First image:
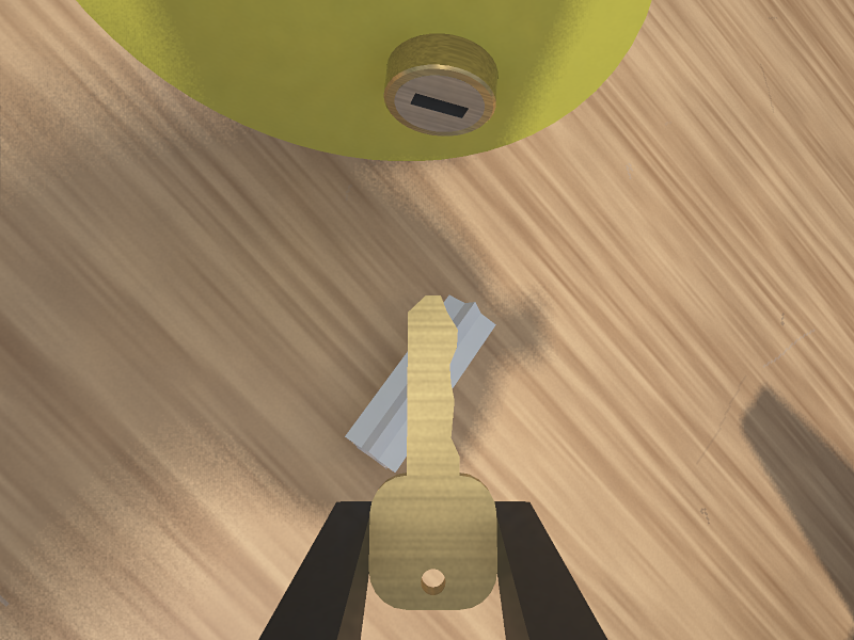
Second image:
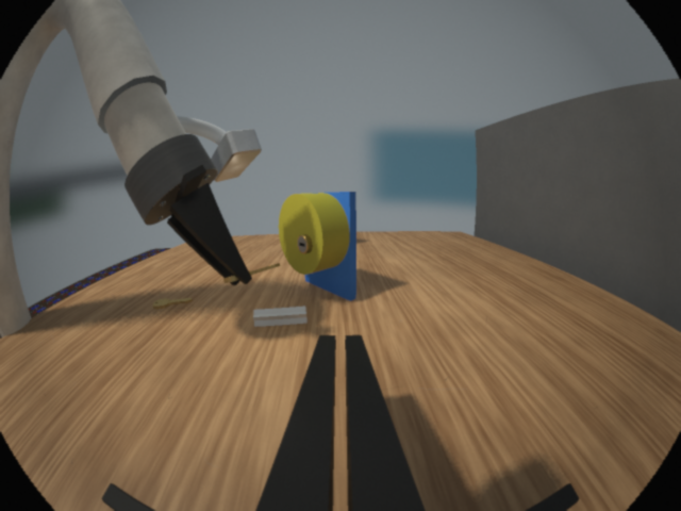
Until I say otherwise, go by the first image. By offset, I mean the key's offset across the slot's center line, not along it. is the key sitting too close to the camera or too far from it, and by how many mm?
too far from the camera, 13.6 mm
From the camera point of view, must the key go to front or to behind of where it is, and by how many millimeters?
To front, 13.6 mm
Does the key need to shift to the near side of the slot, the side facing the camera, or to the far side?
near
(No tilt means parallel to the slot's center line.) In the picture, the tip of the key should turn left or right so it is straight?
right
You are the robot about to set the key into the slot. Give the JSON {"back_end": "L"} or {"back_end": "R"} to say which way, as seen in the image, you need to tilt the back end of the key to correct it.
{"back_end": "L"}
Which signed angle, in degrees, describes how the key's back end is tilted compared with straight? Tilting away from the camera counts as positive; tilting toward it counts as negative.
+3°
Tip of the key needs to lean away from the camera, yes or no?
Yes
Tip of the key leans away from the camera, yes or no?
No
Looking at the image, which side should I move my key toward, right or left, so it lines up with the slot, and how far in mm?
Left, 1.8 mm
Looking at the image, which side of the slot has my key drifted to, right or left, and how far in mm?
Right, 1.8 mm
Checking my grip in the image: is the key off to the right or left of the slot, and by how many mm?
Right, 1.8 mm
